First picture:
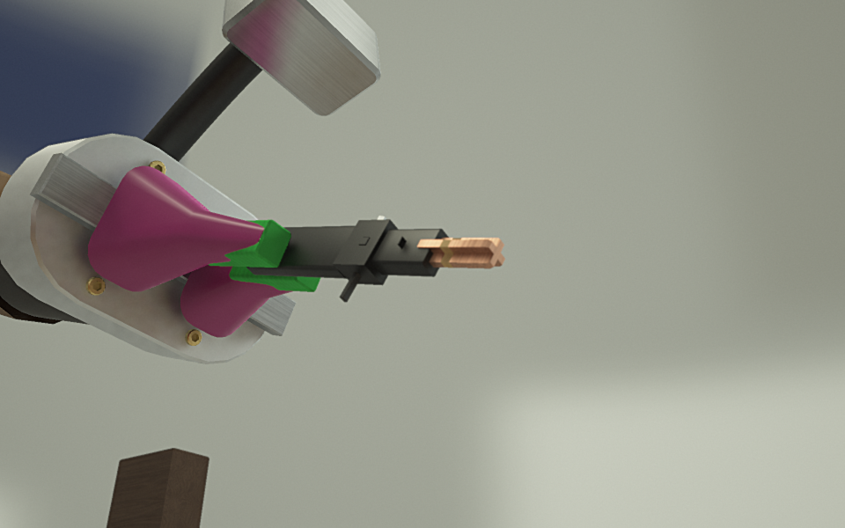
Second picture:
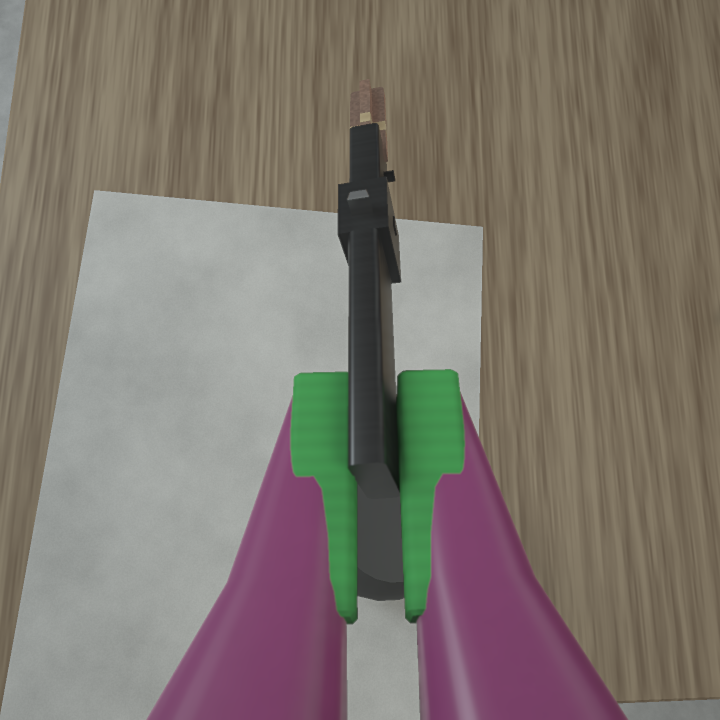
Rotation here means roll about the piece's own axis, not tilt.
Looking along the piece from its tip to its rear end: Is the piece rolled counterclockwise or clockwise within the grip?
clockwise
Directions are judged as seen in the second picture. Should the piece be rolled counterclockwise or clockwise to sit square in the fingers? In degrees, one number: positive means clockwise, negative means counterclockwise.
10
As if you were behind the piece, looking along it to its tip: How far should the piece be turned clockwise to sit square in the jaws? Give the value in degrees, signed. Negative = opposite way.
10
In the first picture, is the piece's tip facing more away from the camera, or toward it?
toward
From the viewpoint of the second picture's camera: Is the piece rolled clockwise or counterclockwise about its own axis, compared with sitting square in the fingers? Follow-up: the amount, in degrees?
counterclockwise, 10°
